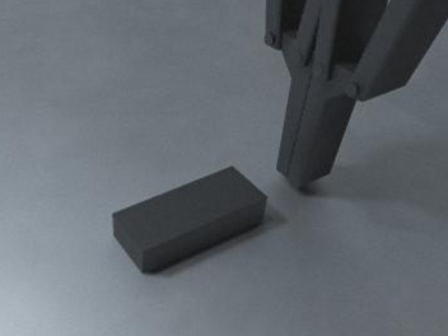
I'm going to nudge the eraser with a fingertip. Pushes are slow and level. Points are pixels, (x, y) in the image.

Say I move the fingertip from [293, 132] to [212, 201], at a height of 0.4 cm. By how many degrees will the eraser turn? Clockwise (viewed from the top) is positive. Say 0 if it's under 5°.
0
